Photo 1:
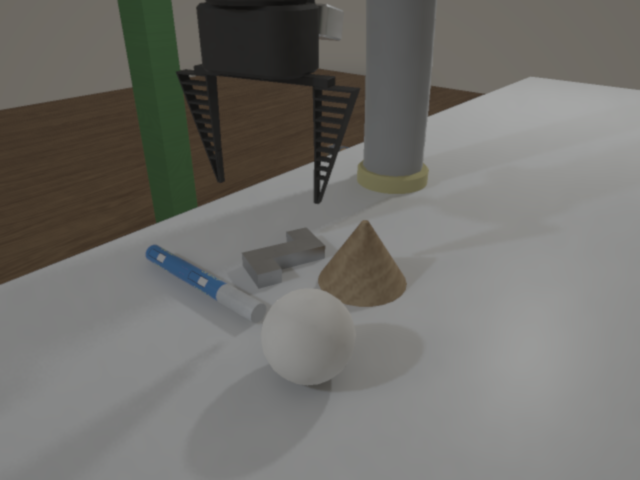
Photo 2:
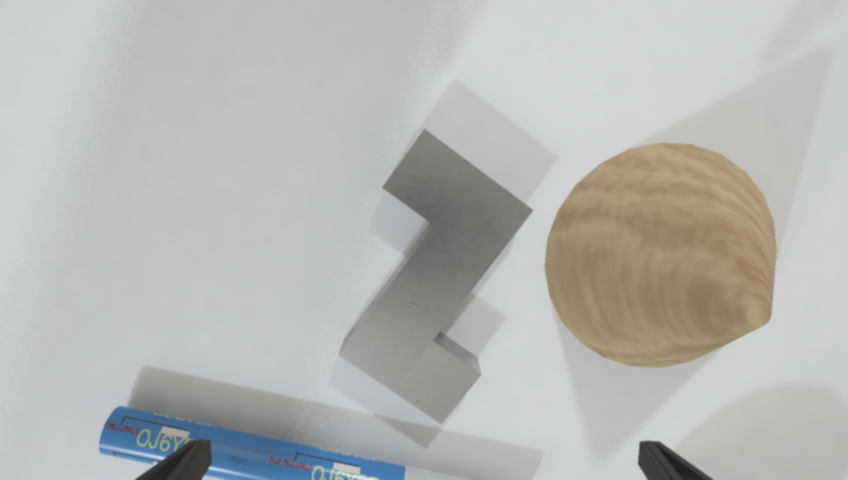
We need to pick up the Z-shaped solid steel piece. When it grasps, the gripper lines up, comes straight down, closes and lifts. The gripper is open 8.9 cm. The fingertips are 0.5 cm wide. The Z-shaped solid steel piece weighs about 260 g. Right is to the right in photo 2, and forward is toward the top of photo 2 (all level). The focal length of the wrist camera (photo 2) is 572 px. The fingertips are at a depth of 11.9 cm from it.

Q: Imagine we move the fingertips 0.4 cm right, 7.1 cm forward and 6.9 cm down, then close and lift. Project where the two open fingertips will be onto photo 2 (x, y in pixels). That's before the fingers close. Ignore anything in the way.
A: (291, 111) and (585, 111)

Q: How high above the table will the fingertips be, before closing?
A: 0.8 cm

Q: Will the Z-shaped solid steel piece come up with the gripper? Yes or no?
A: No
